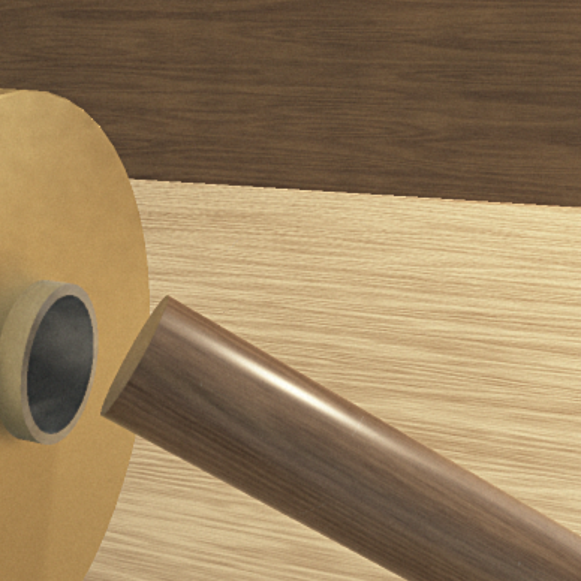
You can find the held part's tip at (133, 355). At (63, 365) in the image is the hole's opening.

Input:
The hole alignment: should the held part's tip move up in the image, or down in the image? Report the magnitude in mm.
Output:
Down, 3.7 mm

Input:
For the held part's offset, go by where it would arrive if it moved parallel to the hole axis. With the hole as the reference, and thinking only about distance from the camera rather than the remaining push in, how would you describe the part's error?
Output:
Further from the camera than the target

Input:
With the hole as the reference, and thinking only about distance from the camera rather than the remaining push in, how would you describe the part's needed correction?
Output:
Closer to the camera

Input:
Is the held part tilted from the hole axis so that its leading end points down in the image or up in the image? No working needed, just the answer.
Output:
Up

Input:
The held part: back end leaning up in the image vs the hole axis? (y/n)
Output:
No

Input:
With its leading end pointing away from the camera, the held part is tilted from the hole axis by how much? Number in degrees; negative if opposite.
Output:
-28

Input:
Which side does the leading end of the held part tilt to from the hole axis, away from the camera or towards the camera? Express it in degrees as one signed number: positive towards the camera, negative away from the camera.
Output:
28
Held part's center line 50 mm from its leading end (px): (373, 489)
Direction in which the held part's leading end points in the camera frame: [-0.86, -0.48, -0.18]
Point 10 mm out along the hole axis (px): (117, 374)
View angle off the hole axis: 64 degrees
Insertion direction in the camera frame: [-0.94, -0.18, 0.30]
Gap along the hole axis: 10.5 mm
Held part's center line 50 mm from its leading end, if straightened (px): (441, 407)
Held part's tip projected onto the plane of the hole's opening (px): (78, 345)
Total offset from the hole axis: 5.8 mm
